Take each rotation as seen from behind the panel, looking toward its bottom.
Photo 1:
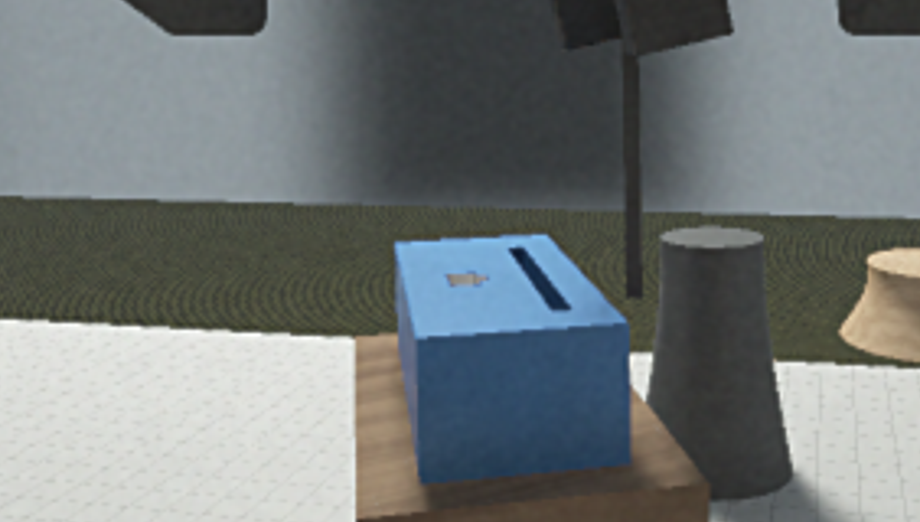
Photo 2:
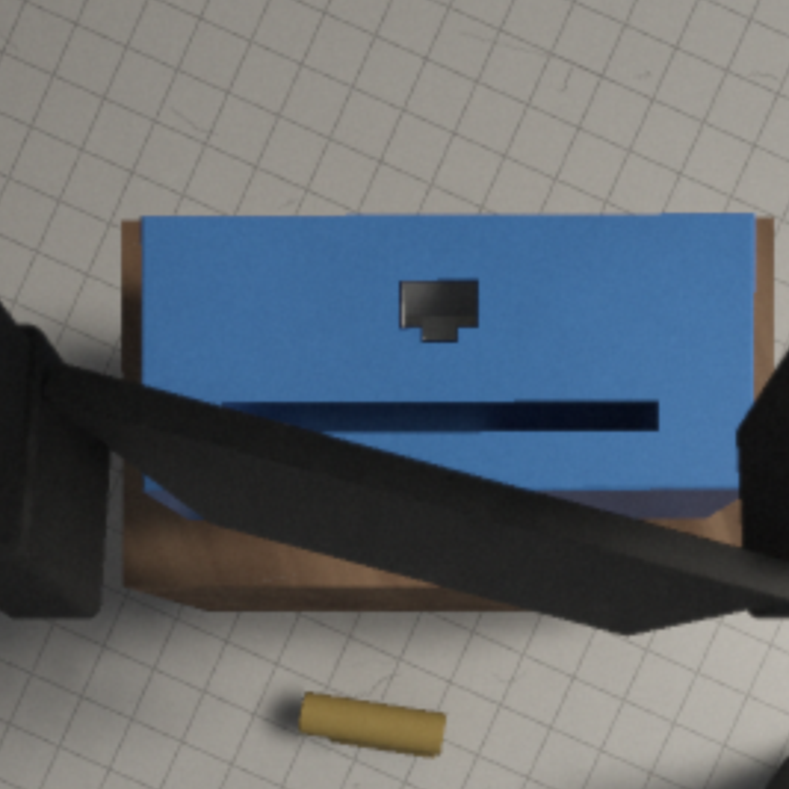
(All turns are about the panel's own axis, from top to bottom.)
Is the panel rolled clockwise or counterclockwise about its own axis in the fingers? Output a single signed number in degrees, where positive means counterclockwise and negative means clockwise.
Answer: -15

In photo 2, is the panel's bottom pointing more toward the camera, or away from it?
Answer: away

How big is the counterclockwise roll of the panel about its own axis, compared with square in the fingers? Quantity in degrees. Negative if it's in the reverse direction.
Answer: -15
